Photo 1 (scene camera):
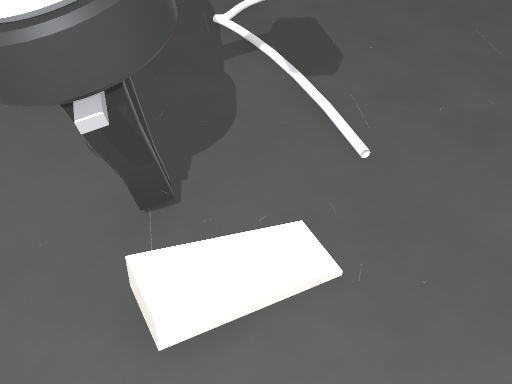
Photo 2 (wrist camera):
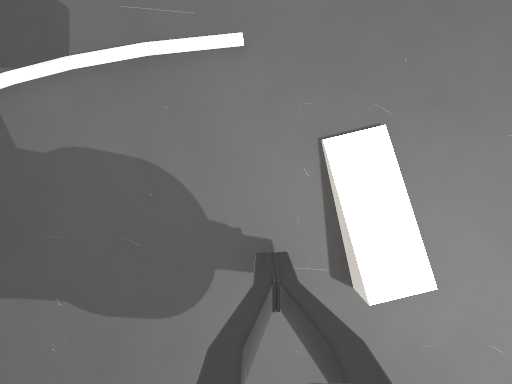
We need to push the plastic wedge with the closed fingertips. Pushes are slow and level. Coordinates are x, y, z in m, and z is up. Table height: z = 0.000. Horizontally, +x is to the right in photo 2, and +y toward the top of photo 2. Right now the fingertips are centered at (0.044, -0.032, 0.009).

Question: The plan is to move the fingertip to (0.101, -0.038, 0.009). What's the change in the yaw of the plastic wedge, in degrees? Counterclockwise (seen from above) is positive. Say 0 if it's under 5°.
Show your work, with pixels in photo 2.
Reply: The push goes from (271, 266) to (372, 277).
In photo 2, it goes mostly right.
The center of mass is at (377, 229).
The push's line passes below the center of mass.
Pushing right, below the center of mass, turns it counterclockwise.
Answer: 21
